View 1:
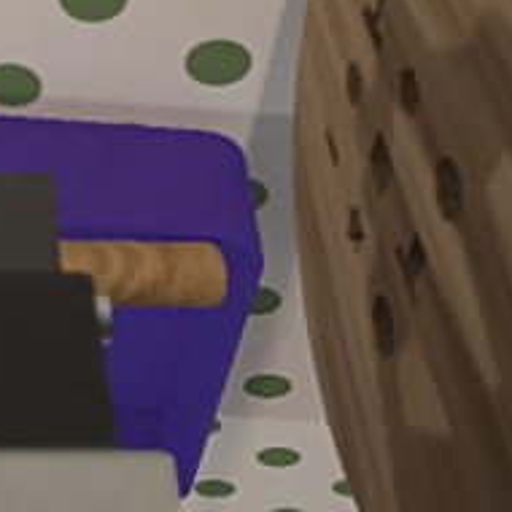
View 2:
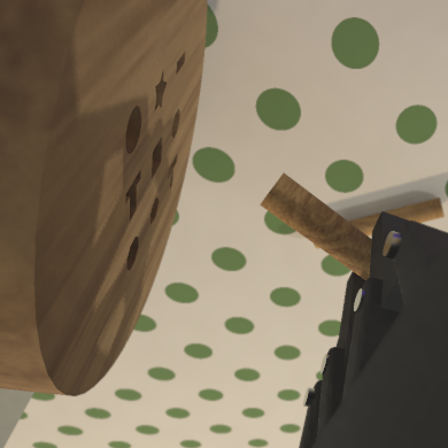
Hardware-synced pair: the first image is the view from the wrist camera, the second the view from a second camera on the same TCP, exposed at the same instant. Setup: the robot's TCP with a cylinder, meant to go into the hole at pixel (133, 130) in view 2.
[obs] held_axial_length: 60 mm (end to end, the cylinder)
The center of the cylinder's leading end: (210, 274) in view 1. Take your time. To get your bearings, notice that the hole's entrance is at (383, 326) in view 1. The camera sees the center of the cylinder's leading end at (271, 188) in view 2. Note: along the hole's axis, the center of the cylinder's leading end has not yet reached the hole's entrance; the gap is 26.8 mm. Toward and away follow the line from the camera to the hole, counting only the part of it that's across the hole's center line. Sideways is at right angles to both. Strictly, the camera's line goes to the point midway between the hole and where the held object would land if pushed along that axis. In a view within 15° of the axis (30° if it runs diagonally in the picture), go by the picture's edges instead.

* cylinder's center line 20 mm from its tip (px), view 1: (92, 273)
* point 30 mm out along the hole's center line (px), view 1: (185, 309)
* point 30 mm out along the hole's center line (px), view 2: (291, 176)
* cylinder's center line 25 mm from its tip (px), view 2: (360, 253)
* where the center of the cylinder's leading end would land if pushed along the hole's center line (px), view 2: (137, 150)
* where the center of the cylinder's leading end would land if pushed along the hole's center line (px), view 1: (388, 289)

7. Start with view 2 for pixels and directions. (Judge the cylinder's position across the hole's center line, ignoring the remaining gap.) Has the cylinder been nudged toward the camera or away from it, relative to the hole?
Away from it

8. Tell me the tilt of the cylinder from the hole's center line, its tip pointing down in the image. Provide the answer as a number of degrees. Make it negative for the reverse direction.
-22

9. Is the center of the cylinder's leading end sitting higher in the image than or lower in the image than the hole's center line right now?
lower

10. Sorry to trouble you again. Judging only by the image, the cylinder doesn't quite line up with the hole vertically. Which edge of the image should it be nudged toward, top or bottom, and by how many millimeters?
Top, 4 mm

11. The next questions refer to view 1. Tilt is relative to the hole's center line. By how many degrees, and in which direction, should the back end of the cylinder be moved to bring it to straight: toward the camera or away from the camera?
21°, away from the camera

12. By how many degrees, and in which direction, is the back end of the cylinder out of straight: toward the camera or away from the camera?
21°, toward the camera
